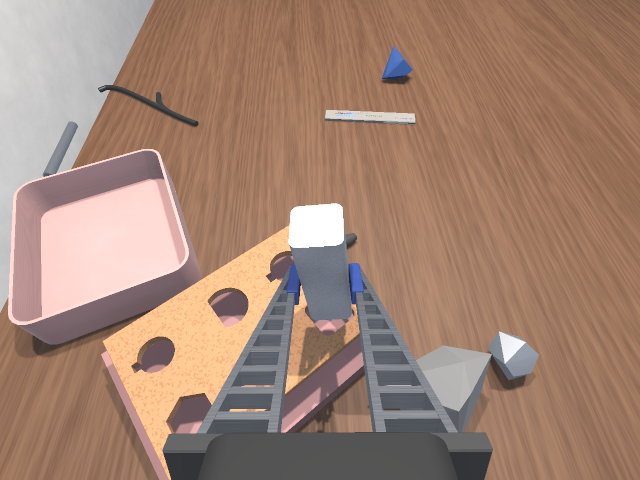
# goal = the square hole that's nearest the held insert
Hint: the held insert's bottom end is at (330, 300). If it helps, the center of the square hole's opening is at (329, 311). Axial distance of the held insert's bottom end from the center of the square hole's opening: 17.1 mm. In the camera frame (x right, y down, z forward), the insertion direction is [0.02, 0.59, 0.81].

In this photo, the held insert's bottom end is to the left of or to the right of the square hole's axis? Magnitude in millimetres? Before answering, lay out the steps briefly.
Tip at (330, 300), square hole at (329, 311)
Gap along the axis ≈ 17.1 mm
Pushed straight in, it lands at (330, 312)
Its miss has a component of 1.1 px to the right
Scale that way ≈ 1.48 px/mm
Offset = 1.1 / 1.48 = 0.7 mm
So: 0.7 mm right
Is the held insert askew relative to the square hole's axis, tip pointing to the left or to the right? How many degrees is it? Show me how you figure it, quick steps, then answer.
Tip at (330, 300)
50 mm back along its center line: (322, 256)
If it were straight, that would be at (331, 257)
The difference has a component of 9.0 px to the left
At about 1.88 px/mm, that's 9.0 / 1.88 = 4.8 mm
Its tail end leans asin(4.8 / 50) = 6° that way, so its tip points to the right
So: 6° right
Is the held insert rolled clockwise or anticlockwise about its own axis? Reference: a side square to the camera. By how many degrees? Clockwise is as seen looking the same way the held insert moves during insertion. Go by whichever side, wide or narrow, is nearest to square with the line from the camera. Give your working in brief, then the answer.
Across its tip, its midline runs from (310, 301) to (351, 299)
Square to the camera, that would run from (310, 304) to (350, 297)
So it's rolled about 9° clockwise
So: 9° clockwise
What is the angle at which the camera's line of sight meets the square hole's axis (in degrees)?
26
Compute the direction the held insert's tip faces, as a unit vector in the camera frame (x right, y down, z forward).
[0.11, 0.60, 0.79]
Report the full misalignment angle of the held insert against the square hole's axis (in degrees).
6
